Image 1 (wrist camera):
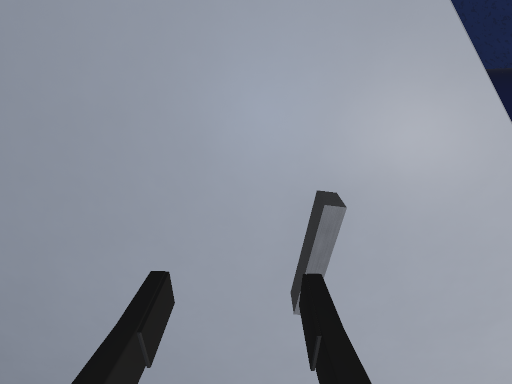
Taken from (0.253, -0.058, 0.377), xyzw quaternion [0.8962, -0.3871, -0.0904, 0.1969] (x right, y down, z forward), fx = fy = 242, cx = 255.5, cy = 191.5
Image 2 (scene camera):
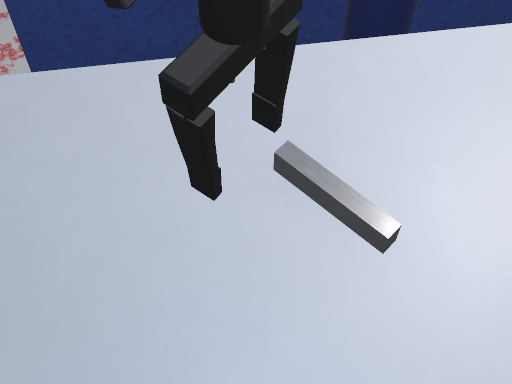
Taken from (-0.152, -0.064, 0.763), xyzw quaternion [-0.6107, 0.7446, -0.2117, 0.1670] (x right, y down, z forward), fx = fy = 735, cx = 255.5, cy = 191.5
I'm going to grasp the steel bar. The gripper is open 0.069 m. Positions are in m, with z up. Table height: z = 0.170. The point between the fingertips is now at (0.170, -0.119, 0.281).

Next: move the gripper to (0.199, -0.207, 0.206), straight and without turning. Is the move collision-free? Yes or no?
Yes

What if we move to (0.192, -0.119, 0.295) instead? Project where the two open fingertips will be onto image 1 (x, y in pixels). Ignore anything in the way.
(190, 284) and (340, 287)

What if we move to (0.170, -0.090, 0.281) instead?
(124, 257) and (260, 259)

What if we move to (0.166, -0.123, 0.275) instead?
(177, 286) and (298, 288)

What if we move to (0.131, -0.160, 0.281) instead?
(190, 353) and (298, 355)

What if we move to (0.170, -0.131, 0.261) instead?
(198, 272) and (308, 274)

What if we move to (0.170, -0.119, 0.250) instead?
(187, 250) and (293, 251)

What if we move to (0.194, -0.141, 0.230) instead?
(238, 230) and (333, 231)
